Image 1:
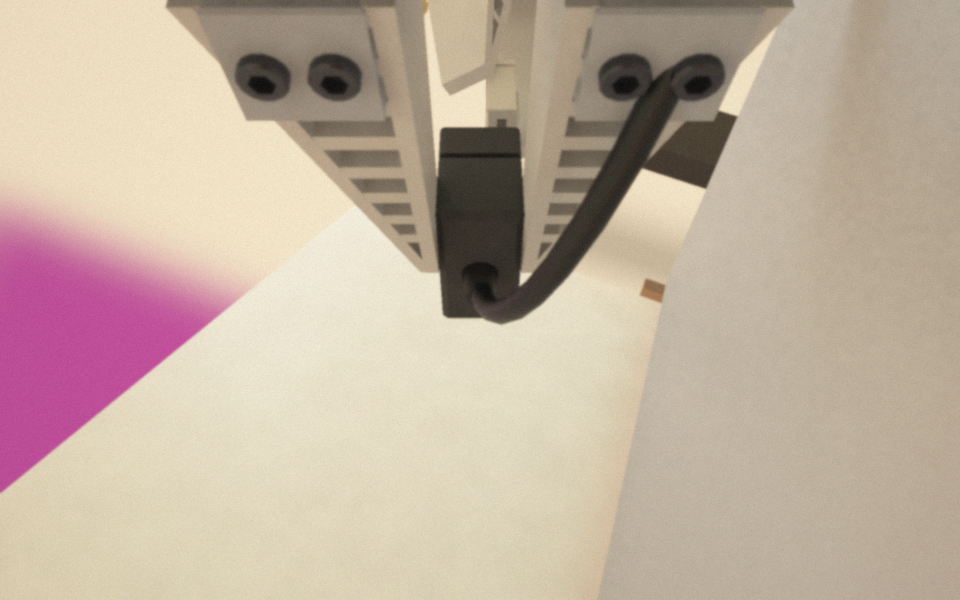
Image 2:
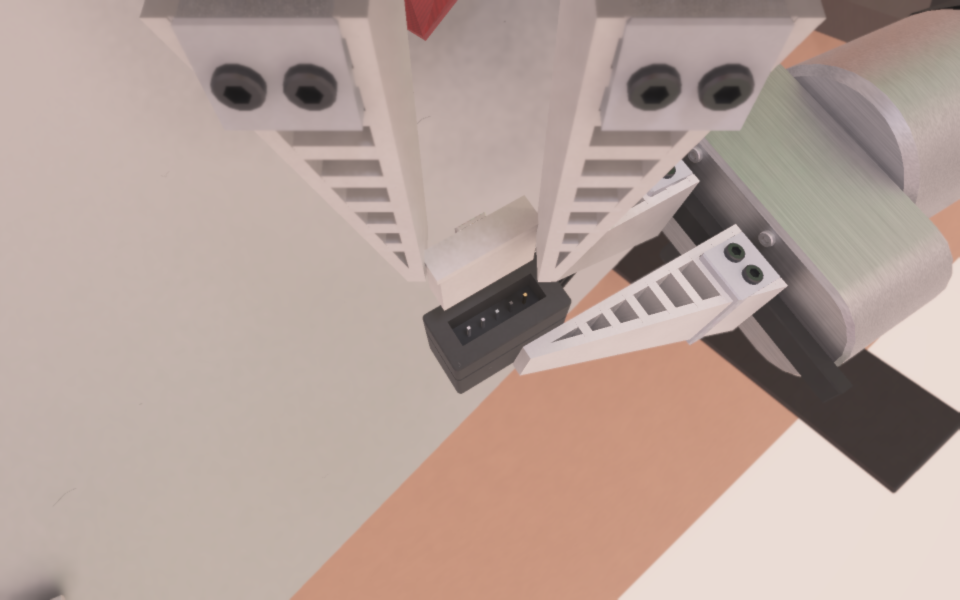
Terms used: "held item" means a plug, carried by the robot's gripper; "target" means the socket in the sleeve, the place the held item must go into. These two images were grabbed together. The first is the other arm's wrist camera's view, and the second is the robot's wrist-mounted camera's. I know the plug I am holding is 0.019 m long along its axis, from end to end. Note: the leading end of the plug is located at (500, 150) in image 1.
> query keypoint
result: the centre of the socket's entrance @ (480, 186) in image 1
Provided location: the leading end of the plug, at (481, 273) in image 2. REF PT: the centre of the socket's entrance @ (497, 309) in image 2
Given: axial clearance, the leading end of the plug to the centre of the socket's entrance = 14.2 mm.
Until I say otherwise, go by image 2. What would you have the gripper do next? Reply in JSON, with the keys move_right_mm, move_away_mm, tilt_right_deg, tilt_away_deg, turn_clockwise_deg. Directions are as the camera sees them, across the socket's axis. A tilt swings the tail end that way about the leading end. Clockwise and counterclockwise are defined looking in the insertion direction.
{"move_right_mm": 4.1, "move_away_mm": -3.4, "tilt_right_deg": 0, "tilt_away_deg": 0, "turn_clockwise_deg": 0}
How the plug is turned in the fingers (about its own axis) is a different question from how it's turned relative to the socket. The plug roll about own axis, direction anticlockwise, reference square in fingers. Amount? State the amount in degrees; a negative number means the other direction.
32
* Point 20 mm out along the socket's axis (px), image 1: (480, 130)
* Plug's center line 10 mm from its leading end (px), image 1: (500, 124)
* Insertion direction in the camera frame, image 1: [0.00, 0.79, -0.61]
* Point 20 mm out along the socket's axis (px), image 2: (499, 278)
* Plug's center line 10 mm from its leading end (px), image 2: (481, 255)
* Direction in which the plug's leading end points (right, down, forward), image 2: [0.00, 0.35, 0.94]
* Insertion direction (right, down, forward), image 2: [0.00, 0.35, 0.94]
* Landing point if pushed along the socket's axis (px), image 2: (481, 295)
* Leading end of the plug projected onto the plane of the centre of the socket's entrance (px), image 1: (501, 190)
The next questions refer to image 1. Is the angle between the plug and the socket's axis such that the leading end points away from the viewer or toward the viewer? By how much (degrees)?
0°
